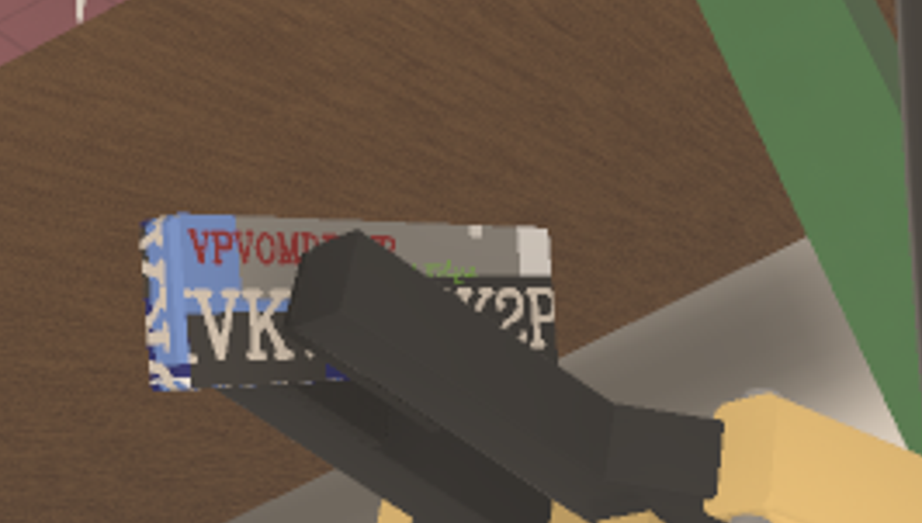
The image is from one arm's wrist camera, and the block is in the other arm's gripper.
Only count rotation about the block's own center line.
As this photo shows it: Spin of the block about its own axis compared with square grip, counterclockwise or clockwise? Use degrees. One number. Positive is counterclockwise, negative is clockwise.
-9

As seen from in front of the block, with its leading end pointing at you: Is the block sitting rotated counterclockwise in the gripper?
no

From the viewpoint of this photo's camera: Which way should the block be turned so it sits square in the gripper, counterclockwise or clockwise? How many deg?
counterclockwise, 9°

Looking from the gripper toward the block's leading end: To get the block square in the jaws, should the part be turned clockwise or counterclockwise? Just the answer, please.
clockwise
